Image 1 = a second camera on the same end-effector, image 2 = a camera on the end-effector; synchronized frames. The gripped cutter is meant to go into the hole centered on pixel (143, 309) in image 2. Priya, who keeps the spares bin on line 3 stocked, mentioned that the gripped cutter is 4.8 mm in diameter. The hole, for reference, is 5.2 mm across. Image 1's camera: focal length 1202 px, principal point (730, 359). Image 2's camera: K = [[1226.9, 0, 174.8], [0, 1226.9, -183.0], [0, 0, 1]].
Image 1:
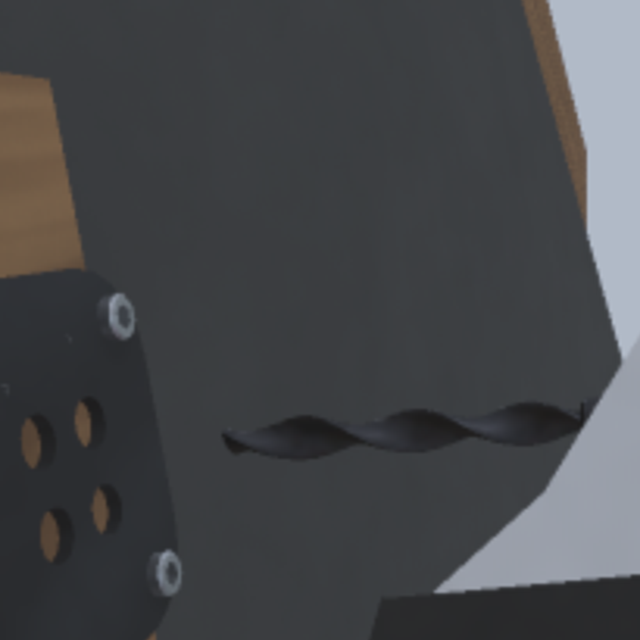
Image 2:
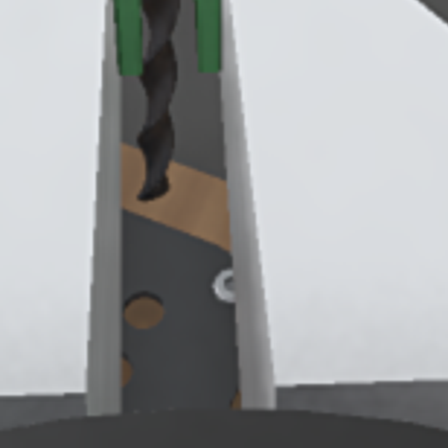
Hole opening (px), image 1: (107, 509)
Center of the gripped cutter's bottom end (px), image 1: (231, 442)
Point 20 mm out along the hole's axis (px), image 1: (307, 488)
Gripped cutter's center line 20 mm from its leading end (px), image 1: (418, 430)
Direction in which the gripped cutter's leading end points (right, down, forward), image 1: [-1.00, 0.06, 0.00]
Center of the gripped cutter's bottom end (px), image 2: (153, 192)
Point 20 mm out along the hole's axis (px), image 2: (137, 207)
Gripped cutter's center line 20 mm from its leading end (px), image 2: (157, 85)
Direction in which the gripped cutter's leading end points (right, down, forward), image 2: [-0.03, 0.82, 0.57]
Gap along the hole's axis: 8 mm
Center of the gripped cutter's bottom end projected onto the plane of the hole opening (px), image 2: (155, 234)
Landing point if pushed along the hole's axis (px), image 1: (153, 450)
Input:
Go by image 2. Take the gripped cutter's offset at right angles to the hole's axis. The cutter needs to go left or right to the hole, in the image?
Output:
Left
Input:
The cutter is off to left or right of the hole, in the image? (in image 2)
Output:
Right
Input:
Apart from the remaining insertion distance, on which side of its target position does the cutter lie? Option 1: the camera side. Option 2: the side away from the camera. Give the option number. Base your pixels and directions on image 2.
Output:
2
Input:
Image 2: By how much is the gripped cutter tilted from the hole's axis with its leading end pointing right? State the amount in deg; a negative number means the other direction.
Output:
-3
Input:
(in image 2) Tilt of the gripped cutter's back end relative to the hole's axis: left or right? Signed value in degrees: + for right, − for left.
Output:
3
